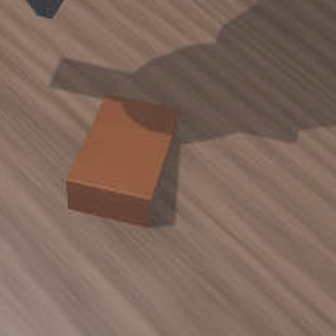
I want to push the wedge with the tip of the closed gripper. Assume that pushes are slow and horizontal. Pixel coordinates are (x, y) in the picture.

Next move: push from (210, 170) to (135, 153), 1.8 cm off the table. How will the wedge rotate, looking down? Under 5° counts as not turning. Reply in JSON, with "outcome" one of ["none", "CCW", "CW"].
{"outcome": "CCW"}
